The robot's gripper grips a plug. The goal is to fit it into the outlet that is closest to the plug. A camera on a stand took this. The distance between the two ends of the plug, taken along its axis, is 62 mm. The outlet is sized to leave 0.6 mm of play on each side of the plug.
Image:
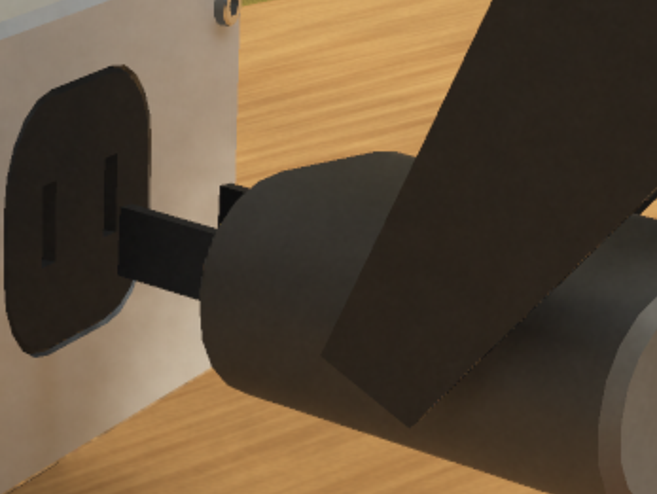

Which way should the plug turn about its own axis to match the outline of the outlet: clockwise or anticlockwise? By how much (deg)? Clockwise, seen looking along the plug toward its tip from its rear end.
0 degrees
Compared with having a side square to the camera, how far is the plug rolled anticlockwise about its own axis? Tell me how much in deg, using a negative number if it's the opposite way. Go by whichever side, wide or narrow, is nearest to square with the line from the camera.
20
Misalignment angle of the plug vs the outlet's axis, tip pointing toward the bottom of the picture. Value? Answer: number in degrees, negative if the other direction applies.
-6
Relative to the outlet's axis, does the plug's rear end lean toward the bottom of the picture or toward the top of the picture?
Down
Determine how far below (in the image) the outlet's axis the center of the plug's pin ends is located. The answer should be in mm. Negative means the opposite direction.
0.5
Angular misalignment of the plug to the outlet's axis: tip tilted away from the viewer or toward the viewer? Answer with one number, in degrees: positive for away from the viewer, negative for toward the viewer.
19
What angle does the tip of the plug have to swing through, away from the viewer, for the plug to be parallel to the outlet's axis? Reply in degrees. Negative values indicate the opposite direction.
-19
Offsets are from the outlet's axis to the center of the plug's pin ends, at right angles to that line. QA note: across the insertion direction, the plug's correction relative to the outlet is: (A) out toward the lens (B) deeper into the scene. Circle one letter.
B
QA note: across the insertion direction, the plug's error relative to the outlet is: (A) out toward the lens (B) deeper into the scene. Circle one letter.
A
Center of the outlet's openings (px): (80, 209)
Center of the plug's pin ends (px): (172, 227)
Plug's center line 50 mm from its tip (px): (612, 356)
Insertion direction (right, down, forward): [-0.91, -0.15, 0.39]
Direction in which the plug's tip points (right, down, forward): [-0.71, -0.26, 0.65]
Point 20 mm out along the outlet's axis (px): (282, 236)
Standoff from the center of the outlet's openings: 9.6 mm
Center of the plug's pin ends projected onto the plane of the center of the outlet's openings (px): (76, 214)
